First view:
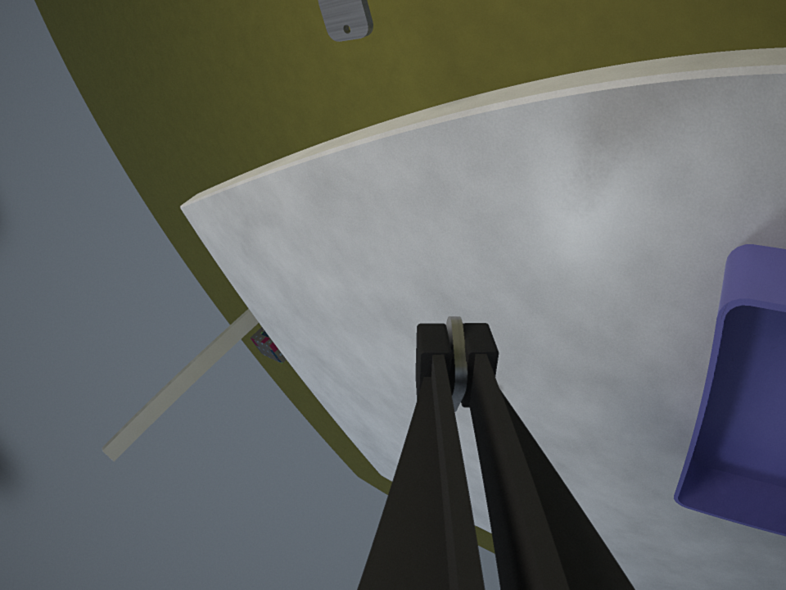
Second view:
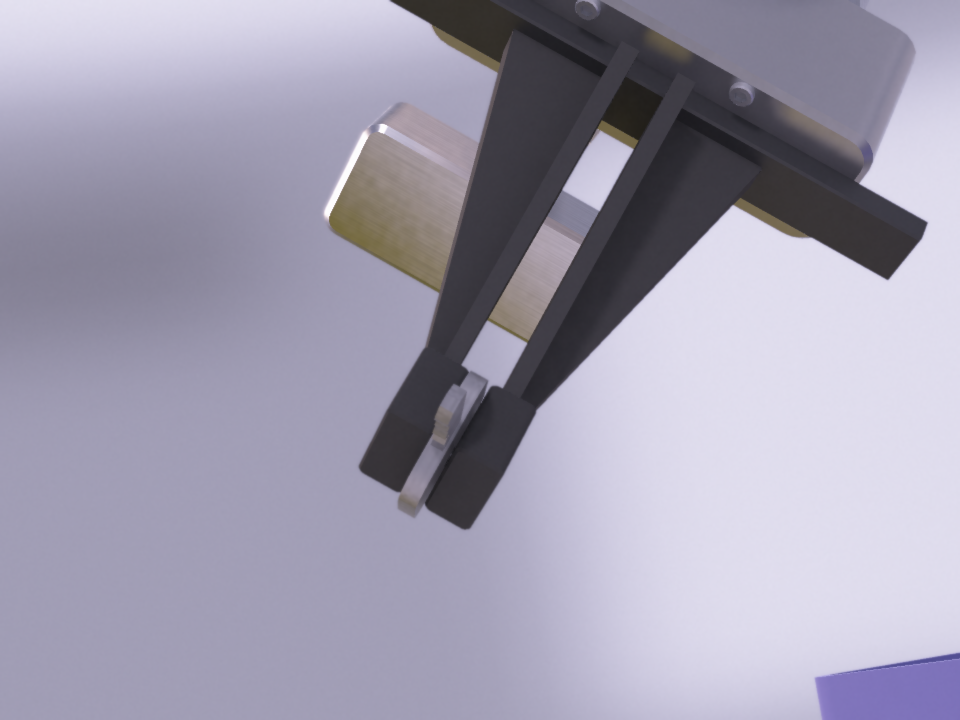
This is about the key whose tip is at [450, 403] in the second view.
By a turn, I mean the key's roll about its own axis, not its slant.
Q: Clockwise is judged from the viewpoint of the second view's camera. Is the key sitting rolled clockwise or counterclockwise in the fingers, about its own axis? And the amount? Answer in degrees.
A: 0°
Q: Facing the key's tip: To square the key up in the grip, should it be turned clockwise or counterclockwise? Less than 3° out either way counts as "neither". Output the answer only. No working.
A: neither
